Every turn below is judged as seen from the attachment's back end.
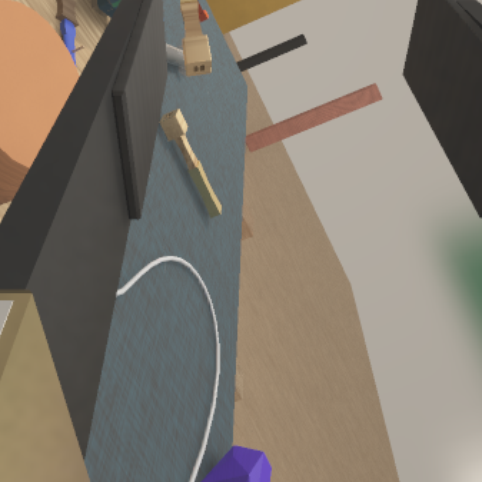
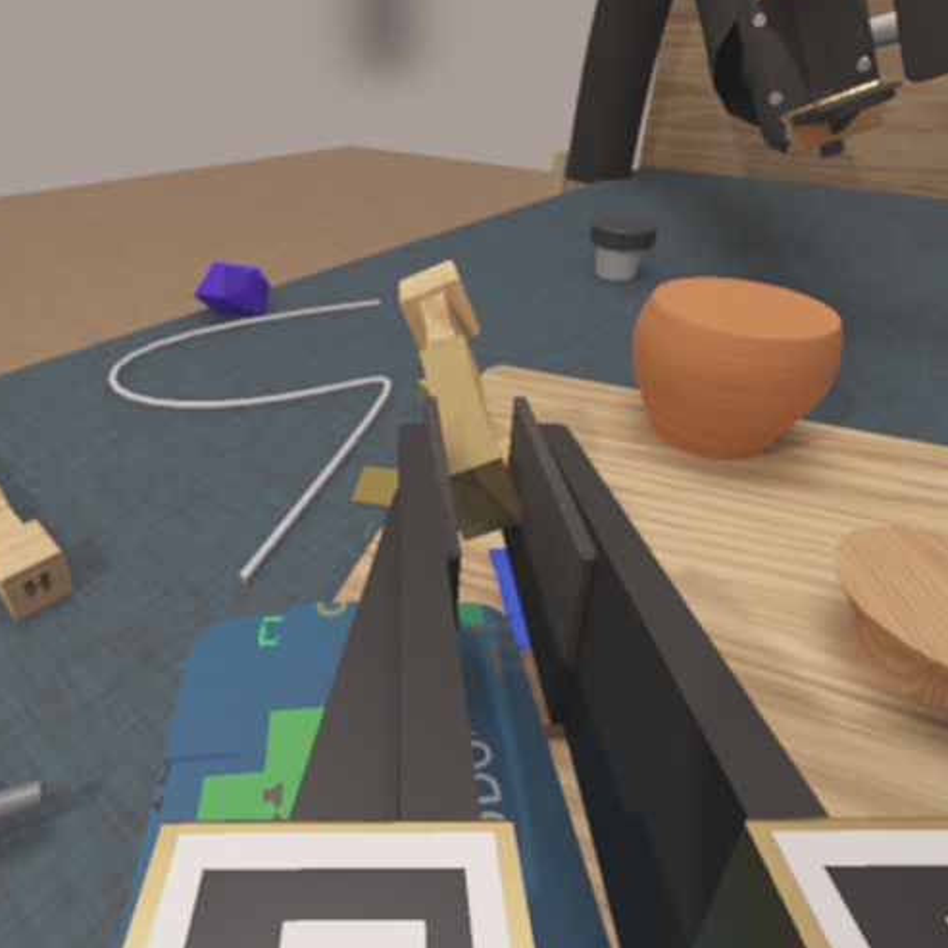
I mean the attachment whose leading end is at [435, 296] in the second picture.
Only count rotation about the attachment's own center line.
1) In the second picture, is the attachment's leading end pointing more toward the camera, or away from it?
away

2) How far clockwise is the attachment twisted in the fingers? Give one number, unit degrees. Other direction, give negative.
-24

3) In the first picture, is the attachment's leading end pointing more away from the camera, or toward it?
toward
